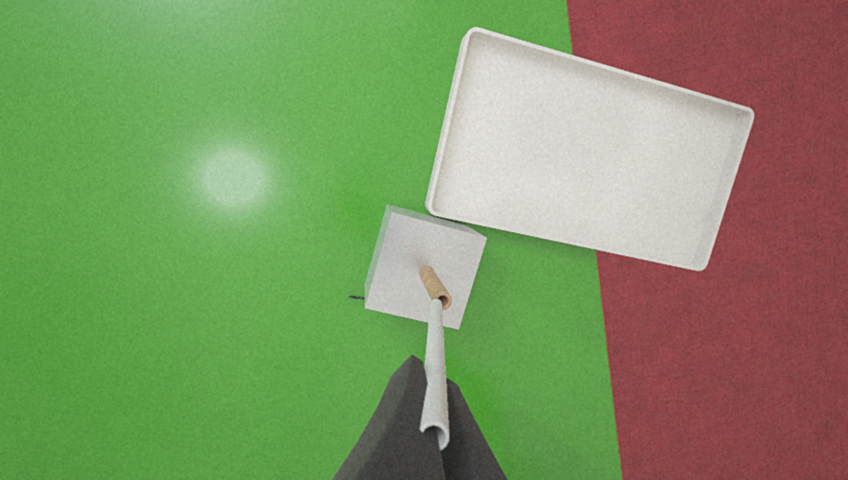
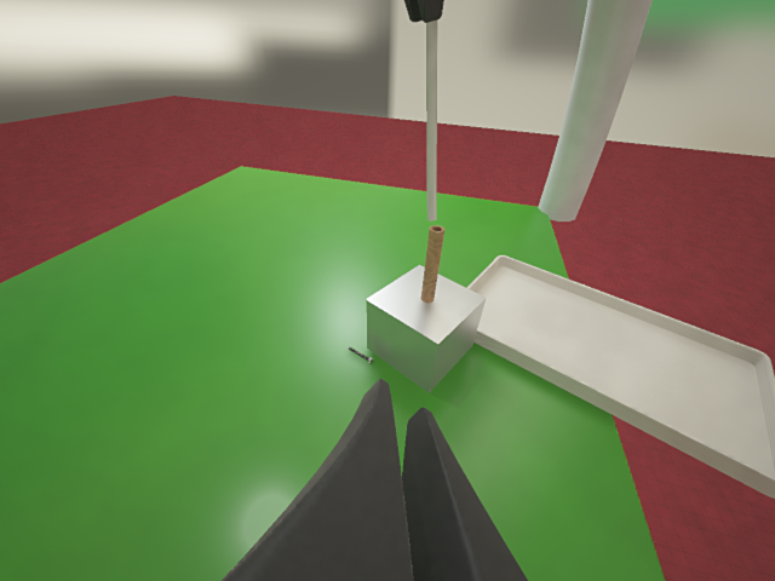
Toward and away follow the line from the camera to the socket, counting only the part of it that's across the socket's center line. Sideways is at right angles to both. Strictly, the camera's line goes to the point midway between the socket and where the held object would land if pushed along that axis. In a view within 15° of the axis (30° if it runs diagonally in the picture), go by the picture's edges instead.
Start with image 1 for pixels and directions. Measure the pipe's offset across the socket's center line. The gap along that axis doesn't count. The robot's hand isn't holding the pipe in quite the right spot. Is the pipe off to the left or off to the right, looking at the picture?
It's off to the left.
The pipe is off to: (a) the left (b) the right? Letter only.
a
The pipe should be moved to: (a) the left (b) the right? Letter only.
b
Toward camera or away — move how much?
2.4 mm away from the camera.
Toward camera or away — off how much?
2.4 mm toward the camera.
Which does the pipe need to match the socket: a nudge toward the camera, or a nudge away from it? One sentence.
It needs a nudge away from the camera.
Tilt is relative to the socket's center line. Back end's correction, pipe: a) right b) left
a
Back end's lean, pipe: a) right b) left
b
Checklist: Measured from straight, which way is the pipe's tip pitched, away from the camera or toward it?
The tip is pitched 12° away from the camera.
